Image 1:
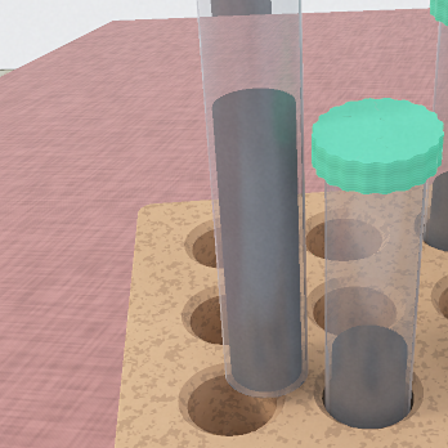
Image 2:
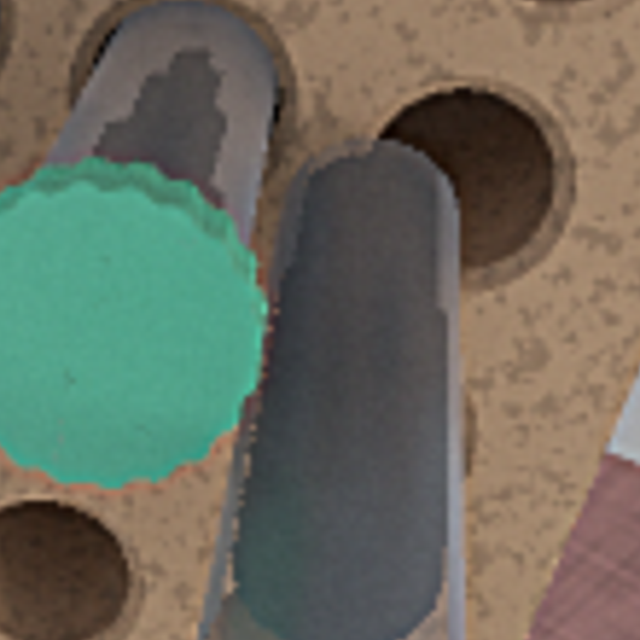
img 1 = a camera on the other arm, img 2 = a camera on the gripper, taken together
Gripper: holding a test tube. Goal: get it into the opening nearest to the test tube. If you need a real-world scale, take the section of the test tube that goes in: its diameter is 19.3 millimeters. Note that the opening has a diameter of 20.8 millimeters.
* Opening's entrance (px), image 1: [231, 397]
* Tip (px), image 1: [266, 375]
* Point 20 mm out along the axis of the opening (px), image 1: [225, 331]
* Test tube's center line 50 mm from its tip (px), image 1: [257, 180]
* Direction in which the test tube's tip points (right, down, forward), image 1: [0.09, 0.79, 0.60]
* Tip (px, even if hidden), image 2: [369, 217]
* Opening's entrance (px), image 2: [460, 187]
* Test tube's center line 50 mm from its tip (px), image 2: [347, 459]
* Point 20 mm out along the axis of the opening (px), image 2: [469, 250]
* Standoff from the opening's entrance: 1.0 mm
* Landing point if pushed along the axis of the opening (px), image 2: [369, 214]
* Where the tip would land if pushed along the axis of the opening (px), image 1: [266, 378]
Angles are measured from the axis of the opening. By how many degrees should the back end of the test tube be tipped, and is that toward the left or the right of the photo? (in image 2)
2°, toward the right.
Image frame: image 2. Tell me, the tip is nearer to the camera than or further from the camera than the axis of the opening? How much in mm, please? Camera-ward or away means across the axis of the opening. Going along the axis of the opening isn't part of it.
Further, 2.3 mm
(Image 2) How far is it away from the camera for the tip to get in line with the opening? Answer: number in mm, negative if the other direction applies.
-2.3
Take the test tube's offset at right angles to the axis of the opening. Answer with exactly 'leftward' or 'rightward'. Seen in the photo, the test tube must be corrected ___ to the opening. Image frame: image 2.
rightward
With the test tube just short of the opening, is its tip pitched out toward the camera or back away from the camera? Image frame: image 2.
Out toward the camera
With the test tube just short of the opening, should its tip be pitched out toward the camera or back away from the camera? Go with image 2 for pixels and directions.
Back away from the camera
